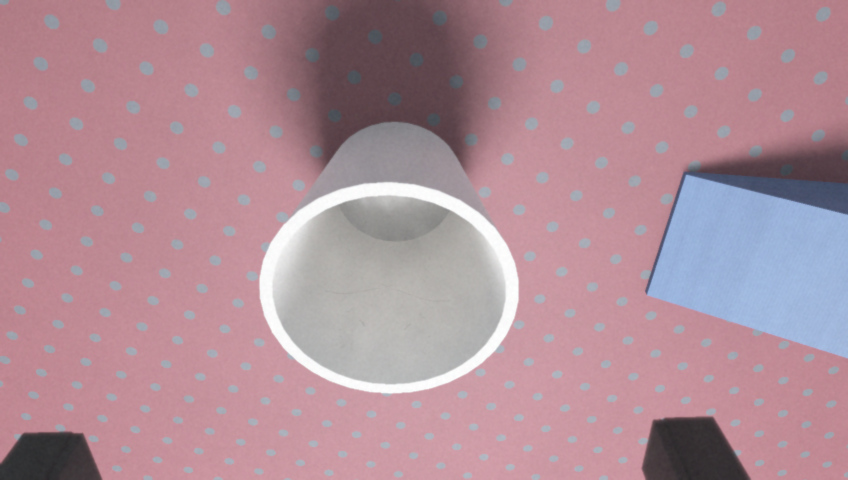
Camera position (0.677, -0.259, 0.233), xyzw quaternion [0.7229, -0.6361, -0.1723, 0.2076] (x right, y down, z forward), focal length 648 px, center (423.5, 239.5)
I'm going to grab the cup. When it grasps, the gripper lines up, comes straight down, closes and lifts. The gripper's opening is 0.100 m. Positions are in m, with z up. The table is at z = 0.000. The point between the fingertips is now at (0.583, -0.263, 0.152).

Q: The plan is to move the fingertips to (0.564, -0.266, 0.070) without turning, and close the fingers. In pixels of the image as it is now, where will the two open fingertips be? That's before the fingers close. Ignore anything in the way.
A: (225, 282) and (553, 274)

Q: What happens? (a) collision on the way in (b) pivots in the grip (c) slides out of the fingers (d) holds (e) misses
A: d
